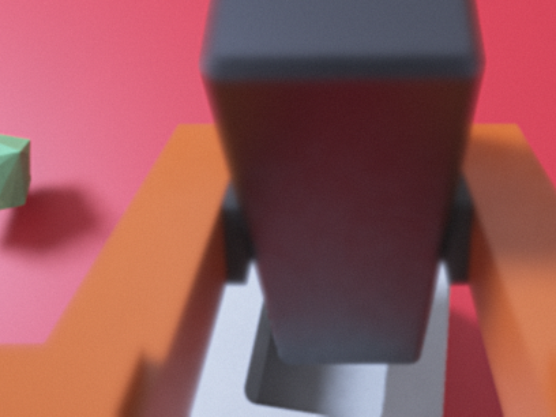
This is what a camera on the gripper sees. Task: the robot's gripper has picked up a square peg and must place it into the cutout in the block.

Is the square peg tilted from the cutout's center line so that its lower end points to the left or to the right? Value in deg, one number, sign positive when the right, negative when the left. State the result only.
1
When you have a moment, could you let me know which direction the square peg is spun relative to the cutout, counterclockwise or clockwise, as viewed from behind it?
Counterclockwise
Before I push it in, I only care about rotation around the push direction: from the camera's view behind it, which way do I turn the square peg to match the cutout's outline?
Clockwise
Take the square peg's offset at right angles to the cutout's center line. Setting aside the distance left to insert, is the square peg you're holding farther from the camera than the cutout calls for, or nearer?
Farther
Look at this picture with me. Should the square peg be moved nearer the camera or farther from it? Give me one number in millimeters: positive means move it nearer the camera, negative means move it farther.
+3 mm
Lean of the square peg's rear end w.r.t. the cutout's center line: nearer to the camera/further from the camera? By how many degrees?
4° further
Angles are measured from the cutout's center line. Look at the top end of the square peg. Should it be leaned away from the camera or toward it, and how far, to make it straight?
Toward the camera, 4 degrees
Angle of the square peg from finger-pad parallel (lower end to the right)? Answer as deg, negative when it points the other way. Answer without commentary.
1
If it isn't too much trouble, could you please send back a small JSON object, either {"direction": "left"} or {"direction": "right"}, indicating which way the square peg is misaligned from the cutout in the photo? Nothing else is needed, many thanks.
{"direction": "right"}
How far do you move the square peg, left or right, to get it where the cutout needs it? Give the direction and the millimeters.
5 mm left
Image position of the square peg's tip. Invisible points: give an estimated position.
(350, 297)
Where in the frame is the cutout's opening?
(322, 341)
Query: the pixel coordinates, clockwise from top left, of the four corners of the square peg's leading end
(293, 243), (406, 242), (413, 358), (287, 358)
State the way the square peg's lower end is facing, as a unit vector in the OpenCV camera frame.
[0.01, 0.62, 0.78]
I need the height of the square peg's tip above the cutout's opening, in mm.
11
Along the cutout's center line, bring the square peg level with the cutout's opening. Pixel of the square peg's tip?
(349, 319)
